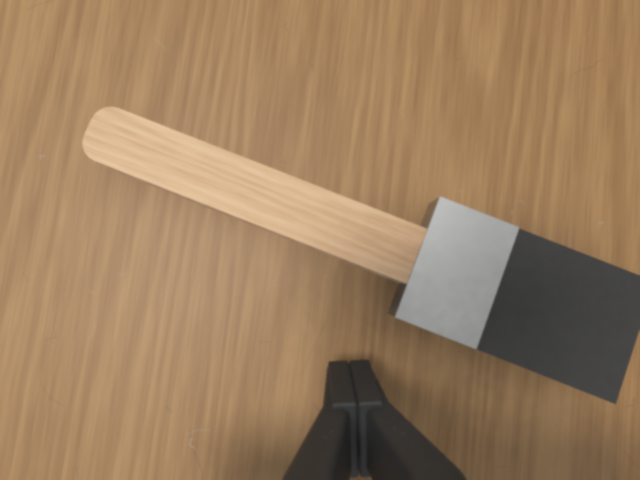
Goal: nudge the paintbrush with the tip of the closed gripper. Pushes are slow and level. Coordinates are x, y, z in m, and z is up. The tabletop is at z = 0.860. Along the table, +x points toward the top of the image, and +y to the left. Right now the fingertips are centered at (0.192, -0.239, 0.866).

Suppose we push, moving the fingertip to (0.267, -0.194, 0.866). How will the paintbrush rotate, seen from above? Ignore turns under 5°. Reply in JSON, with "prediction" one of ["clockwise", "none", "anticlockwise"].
{"prediction": "clockwise"}
